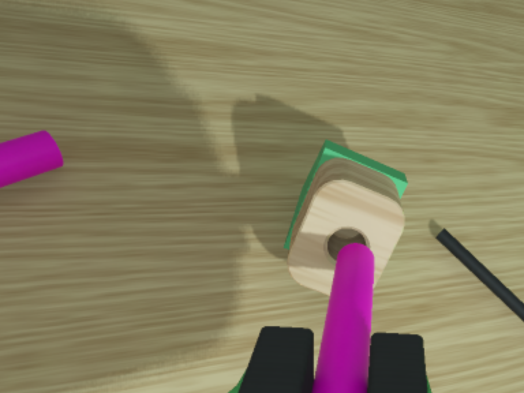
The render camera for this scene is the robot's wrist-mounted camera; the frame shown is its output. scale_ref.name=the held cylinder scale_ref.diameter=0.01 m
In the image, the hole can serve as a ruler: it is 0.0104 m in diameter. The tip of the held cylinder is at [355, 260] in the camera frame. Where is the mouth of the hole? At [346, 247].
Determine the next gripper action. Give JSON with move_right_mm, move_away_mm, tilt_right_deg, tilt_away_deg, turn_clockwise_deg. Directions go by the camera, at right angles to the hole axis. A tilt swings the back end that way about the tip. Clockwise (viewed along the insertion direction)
{"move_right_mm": -2.2, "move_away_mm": -2.6, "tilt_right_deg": 5, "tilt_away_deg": 0, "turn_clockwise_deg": 0}
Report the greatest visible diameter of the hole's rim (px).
39 px
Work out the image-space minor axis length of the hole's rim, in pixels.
35 px
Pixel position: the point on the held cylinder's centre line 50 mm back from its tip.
[341, 374]
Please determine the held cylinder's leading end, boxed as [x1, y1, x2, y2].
[336, 243, 374, 277]
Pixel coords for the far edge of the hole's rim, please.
[347, 265]
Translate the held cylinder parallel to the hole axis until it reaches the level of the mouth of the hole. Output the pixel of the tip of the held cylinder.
[355, 256]
